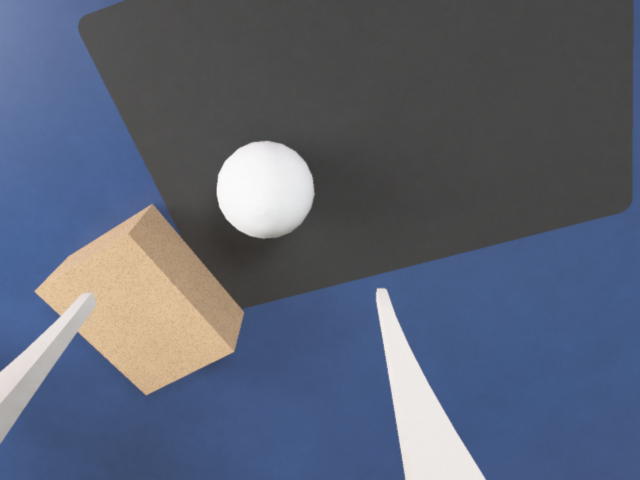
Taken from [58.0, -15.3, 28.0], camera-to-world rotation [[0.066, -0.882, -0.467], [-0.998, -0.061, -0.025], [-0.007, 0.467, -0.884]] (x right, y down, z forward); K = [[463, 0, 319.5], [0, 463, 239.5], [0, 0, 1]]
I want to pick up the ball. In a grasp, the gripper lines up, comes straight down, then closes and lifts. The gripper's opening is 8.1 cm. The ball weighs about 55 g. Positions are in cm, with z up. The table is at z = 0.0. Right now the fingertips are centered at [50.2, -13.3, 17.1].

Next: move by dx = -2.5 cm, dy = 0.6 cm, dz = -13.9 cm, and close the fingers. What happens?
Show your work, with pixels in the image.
Open fingertips: [195, 194] and [335, 192]
Their height above the table: 3.2 cm
Way in: clear.
The fingers overlap it by 2.4 cm from their tips.
Width at the pads: 5.4 cm
Once gripped, the pads press on it about 10° from head-on.
Weight: about 55 g
Center of mass: [266, 190], 0.1 cm horizontally from the middle of where it's gripped
The pads can hold that.
Answer: It's held firmly, and lifts cleanly.
